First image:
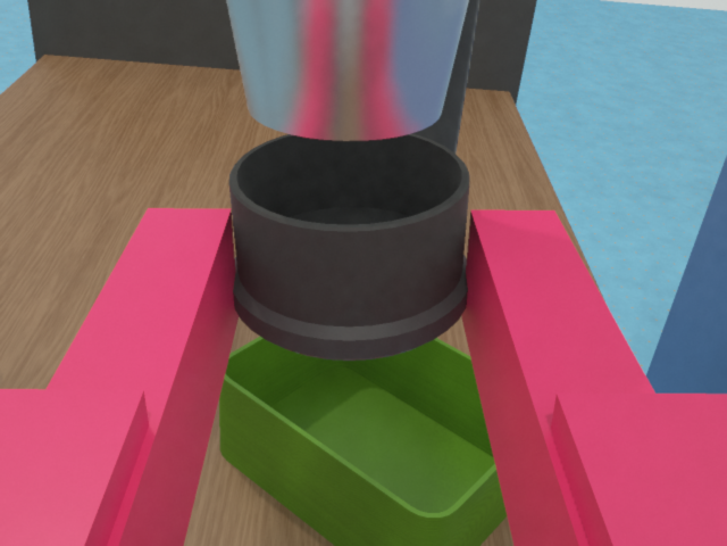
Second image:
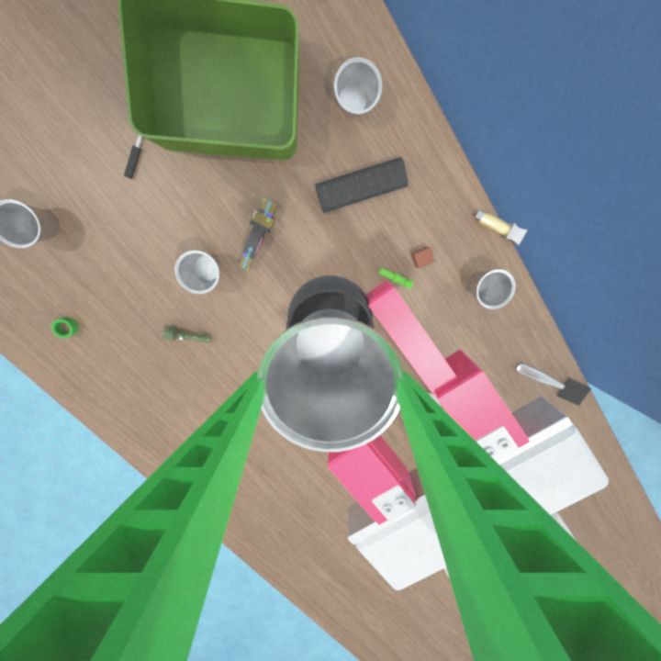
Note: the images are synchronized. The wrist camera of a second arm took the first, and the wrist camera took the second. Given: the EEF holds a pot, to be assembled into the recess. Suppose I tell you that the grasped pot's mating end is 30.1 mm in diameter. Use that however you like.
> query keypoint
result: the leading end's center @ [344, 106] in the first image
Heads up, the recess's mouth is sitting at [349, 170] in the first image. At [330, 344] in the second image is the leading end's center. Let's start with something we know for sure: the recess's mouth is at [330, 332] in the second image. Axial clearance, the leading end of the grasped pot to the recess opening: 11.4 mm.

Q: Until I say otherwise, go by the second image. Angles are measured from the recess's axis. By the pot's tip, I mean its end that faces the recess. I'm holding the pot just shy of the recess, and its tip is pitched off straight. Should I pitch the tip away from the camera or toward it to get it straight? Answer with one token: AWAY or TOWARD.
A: TOWARD

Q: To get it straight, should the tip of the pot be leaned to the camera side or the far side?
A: Lean it 2.7° to the camera side.

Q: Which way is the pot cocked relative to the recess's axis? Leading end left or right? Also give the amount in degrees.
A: left, 0.1°

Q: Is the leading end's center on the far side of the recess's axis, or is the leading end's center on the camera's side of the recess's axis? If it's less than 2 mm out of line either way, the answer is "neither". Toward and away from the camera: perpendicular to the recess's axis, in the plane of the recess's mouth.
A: neither

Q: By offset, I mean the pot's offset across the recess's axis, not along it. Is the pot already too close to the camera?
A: No

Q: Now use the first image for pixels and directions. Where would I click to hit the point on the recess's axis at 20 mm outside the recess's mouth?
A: [348, 49]

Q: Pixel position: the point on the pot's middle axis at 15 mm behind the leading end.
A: [346, 6]

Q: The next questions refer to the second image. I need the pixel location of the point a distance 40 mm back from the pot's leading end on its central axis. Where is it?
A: [330, 387]

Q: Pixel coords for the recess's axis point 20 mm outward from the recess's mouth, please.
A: [330, 349]

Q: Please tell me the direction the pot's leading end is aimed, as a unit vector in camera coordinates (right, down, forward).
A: [0.00, -0.30, 0.96]

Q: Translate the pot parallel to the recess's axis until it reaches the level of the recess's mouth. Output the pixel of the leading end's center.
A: [330, 334]

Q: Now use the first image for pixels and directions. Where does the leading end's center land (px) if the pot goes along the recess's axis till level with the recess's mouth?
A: [345, 173]

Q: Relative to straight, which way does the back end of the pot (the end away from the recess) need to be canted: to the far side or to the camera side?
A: Camera side

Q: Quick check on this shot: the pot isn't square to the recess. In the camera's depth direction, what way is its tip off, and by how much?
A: Toward the camera, 2.1°

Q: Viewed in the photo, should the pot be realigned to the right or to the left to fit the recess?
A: Right
